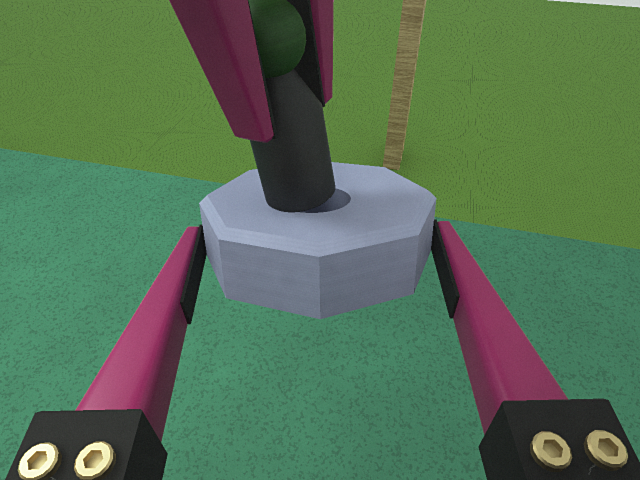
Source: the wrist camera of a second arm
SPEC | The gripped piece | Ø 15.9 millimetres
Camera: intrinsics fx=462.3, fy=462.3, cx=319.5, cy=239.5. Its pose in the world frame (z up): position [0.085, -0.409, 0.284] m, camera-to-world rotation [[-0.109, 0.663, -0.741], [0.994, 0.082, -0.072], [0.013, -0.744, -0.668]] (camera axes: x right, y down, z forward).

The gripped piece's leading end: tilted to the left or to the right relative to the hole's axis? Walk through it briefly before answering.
Leading end at [300, 193]
30 mm back along its center line: [271, 56]
If it were straight, that would be at [295, 50]
The difference has a component of 23.3 px to the left
At about 5.22 px/mm, that's 23.3 / 5.22 = 4.5 mm
Its tail end leans asin(4.5 / 30) = 9° that way, so its leading end points to the right
Answer: right
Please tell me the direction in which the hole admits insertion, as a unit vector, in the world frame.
[0.26, 0.06, -0.96]
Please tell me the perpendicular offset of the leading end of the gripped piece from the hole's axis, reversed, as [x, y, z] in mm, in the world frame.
[-1.7, 2.8, -0.3]
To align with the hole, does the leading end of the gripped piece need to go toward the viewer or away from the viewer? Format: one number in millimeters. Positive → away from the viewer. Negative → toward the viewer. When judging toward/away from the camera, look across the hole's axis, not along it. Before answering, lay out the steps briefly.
Leading end at [300, 193], hole at [314, 198]
Gap along the axis ≈ 1.7 mm
Pushed straight in, it lands at [301, 201]
Its miss has a component of 2.1 px toward the viewer
Scale that way ≈ 1.6 px/mm
Offset = 2.1 / 1.6 = 1.3 mm
Answer: 1.3
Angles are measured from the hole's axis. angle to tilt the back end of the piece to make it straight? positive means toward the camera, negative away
-9°
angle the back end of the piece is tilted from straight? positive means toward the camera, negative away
+9°
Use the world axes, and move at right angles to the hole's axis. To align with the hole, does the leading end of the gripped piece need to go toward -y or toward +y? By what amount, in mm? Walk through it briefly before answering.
Move to the right ≈ 3.0 mm, along [-0.15, 0.99, 0.02]
Move away from the viewer ≈ 1.3 mm, along [-0.95, -0.14, -0.27]
y: 3.0 × 0.99 + 1.3 × -0.14 = 2.8 mm
Answer: +y, 2.8 mm
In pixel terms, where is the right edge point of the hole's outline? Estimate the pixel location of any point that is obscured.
[350, 197]
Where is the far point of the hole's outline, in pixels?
[313, 186]
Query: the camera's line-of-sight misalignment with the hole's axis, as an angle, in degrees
69°
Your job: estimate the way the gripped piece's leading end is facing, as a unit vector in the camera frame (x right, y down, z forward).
[0.16, 0.80, 0.58]
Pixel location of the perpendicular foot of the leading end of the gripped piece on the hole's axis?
[313, 191]
